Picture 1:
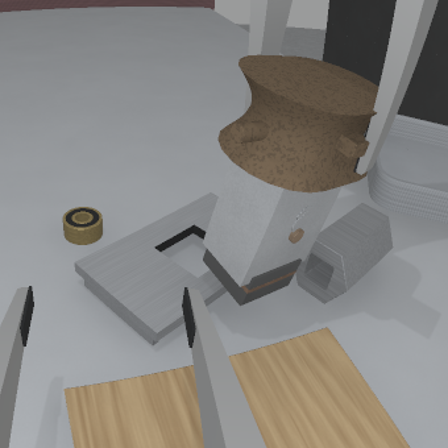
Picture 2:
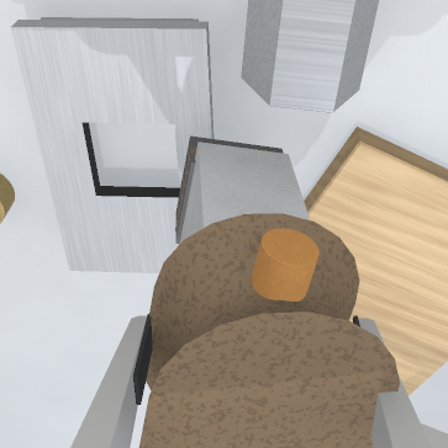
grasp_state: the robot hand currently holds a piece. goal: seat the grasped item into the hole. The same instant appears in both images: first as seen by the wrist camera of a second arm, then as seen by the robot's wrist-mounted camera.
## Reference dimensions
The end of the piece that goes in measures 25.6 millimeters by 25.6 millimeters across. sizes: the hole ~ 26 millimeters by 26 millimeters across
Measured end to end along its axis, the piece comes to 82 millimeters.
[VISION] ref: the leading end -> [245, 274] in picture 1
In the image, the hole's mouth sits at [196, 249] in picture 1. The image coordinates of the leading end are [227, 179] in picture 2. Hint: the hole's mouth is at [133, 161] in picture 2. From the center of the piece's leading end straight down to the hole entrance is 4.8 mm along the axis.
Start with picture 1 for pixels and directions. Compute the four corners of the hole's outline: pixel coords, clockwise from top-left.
[153, 247], [194, 224], [237, 250], [197, 277]
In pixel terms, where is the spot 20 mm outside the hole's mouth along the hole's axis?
[200, 211]
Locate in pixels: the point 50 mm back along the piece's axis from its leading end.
[290, 169]
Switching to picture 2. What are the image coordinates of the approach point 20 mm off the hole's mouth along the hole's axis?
[117, 204]
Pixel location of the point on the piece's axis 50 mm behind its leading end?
[244, 304]
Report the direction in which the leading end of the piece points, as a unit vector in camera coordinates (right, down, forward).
[-0.10, -0.50, 0.86]
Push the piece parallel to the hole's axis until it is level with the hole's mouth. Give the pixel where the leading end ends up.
[228, 169]
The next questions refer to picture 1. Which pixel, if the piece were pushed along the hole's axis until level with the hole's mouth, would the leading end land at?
[242, 283]
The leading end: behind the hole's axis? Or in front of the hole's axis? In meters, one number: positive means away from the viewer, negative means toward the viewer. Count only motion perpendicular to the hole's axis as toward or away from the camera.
-0.0172
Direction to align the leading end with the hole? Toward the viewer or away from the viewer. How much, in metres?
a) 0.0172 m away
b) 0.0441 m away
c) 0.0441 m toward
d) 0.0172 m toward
a
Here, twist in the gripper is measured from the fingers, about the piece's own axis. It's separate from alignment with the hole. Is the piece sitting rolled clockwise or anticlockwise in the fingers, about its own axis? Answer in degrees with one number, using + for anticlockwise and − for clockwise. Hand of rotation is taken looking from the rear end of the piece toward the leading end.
-11.9
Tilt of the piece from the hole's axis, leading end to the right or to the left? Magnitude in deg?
left, 9.4 degrees
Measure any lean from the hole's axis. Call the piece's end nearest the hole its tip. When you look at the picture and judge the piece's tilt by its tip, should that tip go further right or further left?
The tip should go further right.
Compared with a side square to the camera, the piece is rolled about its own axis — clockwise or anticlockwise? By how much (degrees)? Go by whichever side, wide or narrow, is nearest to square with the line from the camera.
clockwise, 33.6 degrees
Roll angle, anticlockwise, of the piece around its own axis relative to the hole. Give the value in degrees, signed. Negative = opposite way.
-12.6
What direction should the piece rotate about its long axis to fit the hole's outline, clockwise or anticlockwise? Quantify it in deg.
anticlockwise, 12.6 degrees
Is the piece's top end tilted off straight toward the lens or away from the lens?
Toward the lens, 1.9 degrees.
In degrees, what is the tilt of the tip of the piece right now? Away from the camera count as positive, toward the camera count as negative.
+1.9°
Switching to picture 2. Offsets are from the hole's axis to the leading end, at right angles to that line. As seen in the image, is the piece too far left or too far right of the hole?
Too far right
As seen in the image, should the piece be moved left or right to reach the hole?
Left
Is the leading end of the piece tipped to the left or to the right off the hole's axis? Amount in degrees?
left, 7.5 degrees
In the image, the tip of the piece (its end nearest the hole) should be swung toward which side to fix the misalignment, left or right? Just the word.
right
